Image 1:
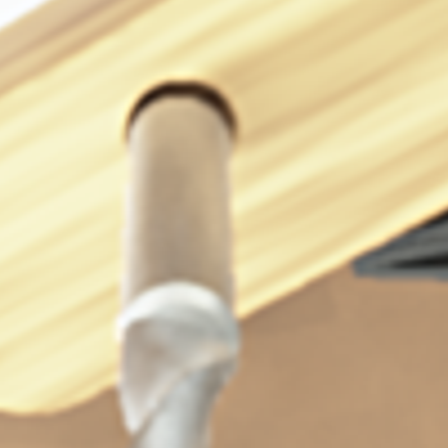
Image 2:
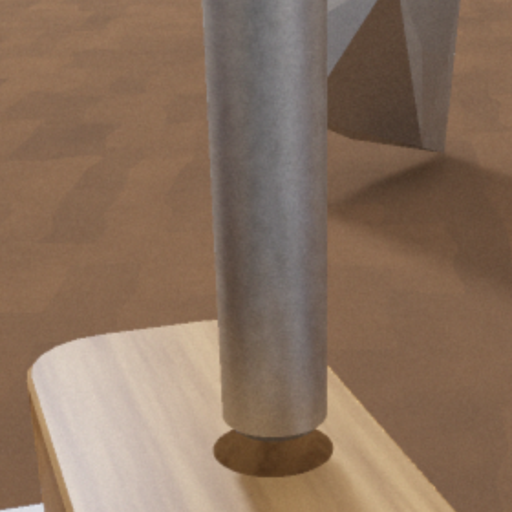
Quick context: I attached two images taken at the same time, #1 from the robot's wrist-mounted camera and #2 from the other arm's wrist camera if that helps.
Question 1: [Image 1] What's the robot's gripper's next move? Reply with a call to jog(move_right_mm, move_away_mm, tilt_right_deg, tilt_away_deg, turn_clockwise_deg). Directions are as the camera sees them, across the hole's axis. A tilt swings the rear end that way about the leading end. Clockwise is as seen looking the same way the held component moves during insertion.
jog(0.3, 0.2, 0, 0, 0)
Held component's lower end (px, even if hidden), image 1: [179, 142]
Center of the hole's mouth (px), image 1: [181, 134]
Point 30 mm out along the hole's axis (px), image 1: [181, 243]
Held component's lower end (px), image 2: [275, 422]
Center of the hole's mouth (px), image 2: [273, 448]
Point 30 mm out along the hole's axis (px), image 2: [267, 184]
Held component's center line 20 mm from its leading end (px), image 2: [270, 249]
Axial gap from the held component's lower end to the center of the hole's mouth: 3 mm
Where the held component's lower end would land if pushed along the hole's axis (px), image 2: [275, 447]
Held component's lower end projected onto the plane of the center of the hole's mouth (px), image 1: [179, 132]
